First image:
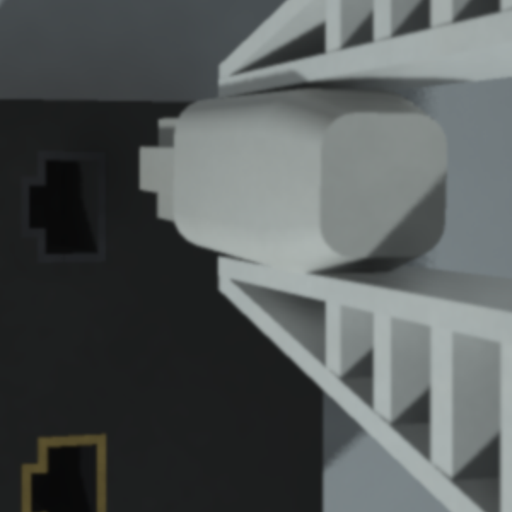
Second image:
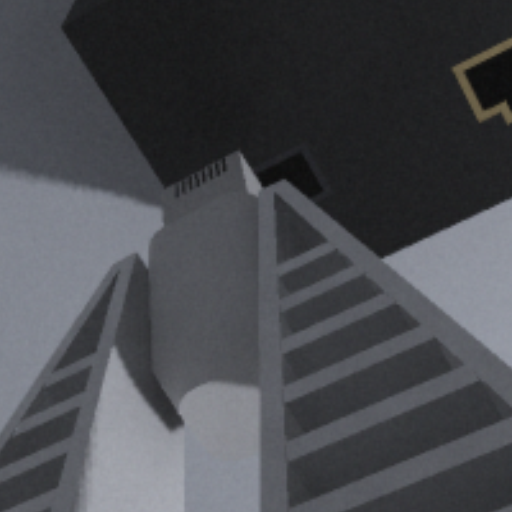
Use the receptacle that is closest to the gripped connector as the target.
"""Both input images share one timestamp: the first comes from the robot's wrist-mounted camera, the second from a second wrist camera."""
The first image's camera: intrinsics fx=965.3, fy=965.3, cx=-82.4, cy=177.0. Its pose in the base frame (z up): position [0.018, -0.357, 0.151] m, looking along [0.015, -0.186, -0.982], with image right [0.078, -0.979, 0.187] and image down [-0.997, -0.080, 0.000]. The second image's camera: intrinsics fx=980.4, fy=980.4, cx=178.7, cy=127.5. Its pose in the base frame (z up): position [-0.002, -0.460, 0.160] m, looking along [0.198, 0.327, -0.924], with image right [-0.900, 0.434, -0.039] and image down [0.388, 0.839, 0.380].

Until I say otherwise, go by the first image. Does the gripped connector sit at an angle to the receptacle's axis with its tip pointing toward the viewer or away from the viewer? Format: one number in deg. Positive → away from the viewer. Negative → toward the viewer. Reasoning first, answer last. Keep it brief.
If it were straight, the gripped connector would be seen about 26° from end-on
It's seen about 20° from end-on
Its rear end leans 26 - 20 = 6° toward the viewer, so its tip points away from the viewer
Final answer: +6
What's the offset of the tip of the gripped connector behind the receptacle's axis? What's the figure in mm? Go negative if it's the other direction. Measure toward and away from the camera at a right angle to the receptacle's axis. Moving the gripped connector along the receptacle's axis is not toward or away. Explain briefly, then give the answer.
The first image: tip at (184, 168), receptacle at (72, 206)
The second image: tip at (211, 188), receptacle at (275, 190)
Let g be the gap along the axis, d the offset away from the first image's camera, and s the offset downward in the first image
s ≈ -5.2 mm
In the first image it looks 12.8 mm out along the axis: 0.34 g + 0.94 d + 0.06 s = 12.8
In the second image it looks -1.1 mm out along the axis: 0.44 g - 0.84 d - 0.32 s = -1.1
Solving: g = 12.0 mm, d = 9.6 mm
Final answer: +9.6
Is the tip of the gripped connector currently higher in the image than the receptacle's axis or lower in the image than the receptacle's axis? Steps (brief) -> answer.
Tip at (184, 168), receptacle at (72, 206)
Gap along the axis ≈ 12.1 mm
Pushed straight in, it lands at (142, 169)
Its miss has a component of 39.5 px toward the top of the picture
Scale that way ≈ 7.67 px/mm
Offset = 39.5 / 7.67 = 5.1 mm
Final answer: higher
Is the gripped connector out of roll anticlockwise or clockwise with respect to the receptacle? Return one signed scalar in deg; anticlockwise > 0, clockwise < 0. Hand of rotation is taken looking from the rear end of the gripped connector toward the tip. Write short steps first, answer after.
Across its tip, its midline runs from (183, 216) to (185, 119)
Matched to the receptacle, that would run from (183, 216) to (185, 119)
So it's rolled about 0°
Final answer: 0
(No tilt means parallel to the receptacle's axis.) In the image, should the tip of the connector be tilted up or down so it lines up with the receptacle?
down
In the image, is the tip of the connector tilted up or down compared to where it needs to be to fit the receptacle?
up
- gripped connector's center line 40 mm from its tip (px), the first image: (370, 184)
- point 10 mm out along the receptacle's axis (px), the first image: (100, 209)
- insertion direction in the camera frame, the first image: [-0.19, 0.00, 0.98]
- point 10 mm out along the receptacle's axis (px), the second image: (278, 222)
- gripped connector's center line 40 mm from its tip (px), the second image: (244, 397)
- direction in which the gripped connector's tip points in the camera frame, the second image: [-0.05, -0.44, 0.90]
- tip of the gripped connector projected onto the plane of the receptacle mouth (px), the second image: (212, 151)
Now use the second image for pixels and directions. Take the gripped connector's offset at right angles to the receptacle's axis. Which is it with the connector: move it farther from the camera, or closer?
Move it farther from the camera, 6.6 mm.
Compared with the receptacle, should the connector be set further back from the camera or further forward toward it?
Further back
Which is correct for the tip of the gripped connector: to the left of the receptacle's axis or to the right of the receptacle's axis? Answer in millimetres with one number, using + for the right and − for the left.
-8.7
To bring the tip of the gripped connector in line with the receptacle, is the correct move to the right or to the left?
right
